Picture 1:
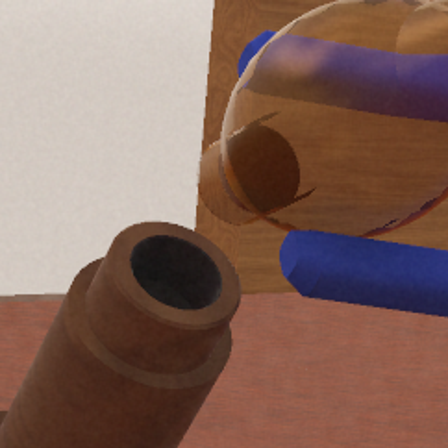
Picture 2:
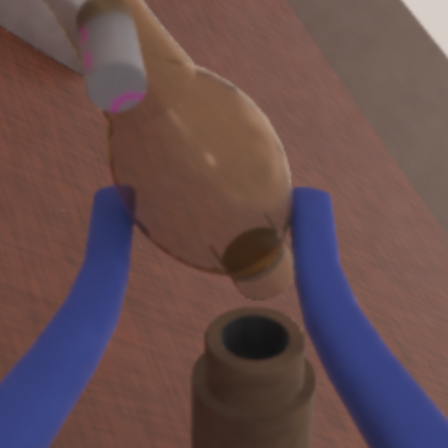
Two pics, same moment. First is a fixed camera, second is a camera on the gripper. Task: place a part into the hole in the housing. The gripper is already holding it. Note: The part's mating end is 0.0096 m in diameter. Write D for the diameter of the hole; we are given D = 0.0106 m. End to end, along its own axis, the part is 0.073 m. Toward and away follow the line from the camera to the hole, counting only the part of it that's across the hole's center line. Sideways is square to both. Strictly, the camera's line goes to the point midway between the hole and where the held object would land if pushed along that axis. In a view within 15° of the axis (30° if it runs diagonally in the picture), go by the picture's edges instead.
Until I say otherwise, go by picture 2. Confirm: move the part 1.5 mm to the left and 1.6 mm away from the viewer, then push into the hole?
Not yet. Swing the part's rear end 25° to the right and 11° away from the viewer, pivoting on its tip. Then make that move, and push it straight in.
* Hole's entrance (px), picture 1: [176, 272]
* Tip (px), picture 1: [232, 183]
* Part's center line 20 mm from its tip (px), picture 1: [337, 129]
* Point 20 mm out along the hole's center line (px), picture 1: [243, 148]
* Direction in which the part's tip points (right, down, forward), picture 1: [-0.45, 0.15, 0.88]
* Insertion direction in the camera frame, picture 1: [-0.30, 0.57, 0.76]
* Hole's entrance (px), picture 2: [255, 337]
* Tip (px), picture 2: [267, 276]
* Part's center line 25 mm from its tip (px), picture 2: [196, 164]
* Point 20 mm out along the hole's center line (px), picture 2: [258, 233]
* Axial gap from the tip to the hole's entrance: 13.3 mm
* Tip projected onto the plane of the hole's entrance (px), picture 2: [264, 344]
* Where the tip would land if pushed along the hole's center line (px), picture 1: [188, 264]

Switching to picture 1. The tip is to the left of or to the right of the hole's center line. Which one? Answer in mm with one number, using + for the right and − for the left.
0.8

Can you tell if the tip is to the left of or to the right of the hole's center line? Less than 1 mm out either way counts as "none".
none
